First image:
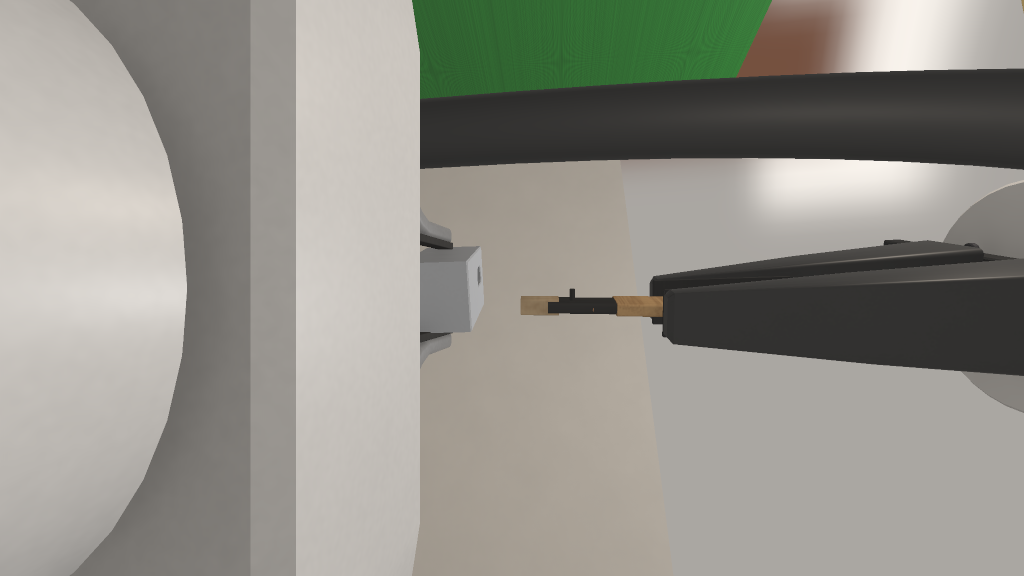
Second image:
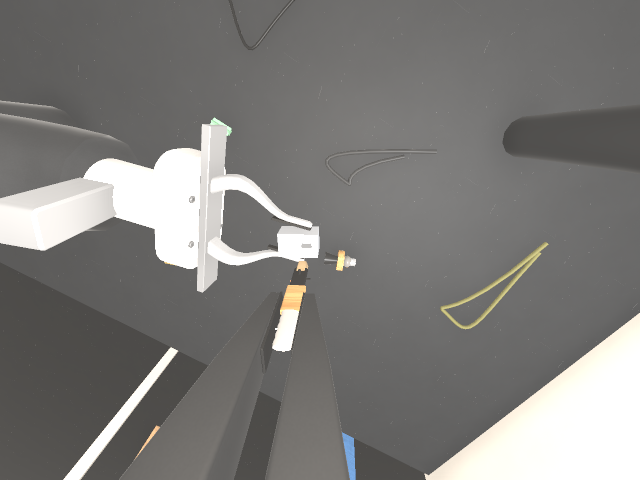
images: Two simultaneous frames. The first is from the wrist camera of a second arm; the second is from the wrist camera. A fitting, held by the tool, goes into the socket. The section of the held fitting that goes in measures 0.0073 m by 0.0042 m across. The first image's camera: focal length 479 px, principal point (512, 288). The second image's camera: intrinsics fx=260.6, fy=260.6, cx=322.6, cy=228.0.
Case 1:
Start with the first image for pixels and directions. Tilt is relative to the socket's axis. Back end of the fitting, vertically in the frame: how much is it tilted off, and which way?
2°, down
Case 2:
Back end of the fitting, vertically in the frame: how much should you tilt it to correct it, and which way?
2°, up
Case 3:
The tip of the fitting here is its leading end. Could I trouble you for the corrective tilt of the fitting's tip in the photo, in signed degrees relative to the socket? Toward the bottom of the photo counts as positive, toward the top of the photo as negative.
+2°
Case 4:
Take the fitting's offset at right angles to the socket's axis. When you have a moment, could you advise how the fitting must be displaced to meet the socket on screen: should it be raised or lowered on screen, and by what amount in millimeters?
Raised, 8.4 mm
